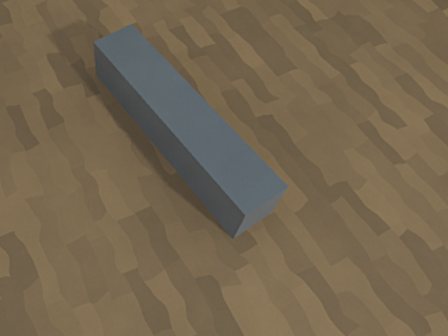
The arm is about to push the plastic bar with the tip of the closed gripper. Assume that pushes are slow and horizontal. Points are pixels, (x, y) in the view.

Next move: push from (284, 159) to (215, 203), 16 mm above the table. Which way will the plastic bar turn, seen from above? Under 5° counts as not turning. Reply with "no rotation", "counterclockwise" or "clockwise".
clockwise
